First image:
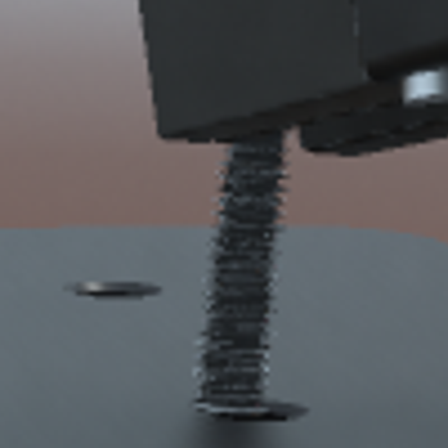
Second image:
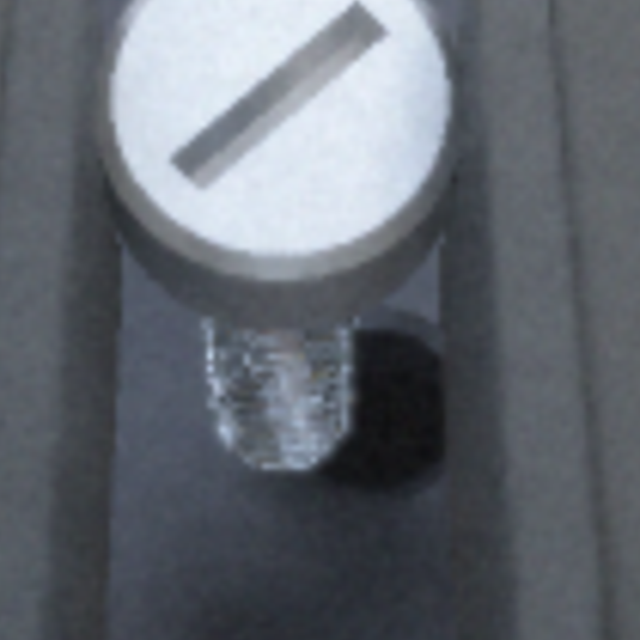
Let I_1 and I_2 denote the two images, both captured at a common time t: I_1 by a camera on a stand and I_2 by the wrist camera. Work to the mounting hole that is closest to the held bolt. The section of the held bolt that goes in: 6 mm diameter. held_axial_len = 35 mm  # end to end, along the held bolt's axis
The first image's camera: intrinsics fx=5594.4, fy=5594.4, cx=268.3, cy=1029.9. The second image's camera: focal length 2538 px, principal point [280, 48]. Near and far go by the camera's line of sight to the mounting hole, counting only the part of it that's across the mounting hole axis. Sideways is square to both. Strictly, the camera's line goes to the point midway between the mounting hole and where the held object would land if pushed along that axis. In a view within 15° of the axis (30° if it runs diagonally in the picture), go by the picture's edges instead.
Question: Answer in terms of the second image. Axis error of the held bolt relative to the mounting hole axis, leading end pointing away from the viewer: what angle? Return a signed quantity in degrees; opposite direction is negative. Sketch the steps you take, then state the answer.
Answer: Leading end at [280, 406]
30 mm back along its center line: [280, 157]
If it were straight, that would be at [144, 149]
The difference has a component of 60.9 px toward the viewer
At about 28.28 px/mm, that's 60.9 / 28.28 = 2.2 mm
Its rear end leans asin(2.2 / 30) = 4° that way, so its leading end points away from the viewer
Answer: 4

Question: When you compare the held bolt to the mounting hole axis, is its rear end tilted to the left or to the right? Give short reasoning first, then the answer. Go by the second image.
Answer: Leading end at [280, 406]
30 mm back along its center line: [280, 157]
If it were straight, that would be at [144, 149]
The difference has a component of 119.2 px to the right
At about 30.94 px/mm, that's 119.2 / 30.94 = 3.9 mm
Its rear end leans asin(3.9 / 30) = 7° that way, so its leading end points to the left
Answer: Right

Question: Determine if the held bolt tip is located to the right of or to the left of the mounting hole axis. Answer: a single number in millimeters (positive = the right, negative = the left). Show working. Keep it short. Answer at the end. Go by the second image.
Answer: Leading end at [280, 406], mounting hole at [373, 403]
Gap along the axis ≈ 0.5 mm
Pushed straight in, it lands at [282, 409]
Its miss has a component of 85.3 px to the left
Scale that way ≈ 23.17 px/mm
Offset = 85.3 / 23.17 = 3.7 mm
Answer: -3.7
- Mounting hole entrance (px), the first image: [252, 410]
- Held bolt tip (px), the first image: [227, 411]
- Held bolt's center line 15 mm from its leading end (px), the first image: [249, 210]
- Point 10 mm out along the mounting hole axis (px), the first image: [256, 279]
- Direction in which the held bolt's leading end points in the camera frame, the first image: [-0.11, 0.98, 0.17]
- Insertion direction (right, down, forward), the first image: [-0.02, 0.96, 0.28]
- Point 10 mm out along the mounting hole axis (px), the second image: [344, 333]
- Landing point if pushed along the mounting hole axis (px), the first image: [227, 418]

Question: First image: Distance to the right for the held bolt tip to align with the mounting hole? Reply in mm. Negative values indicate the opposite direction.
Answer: 1.9

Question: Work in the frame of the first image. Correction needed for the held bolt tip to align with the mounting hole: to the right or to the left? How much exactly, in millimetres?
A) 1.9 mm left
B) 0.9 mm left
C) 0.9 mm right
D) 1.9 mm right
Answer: D
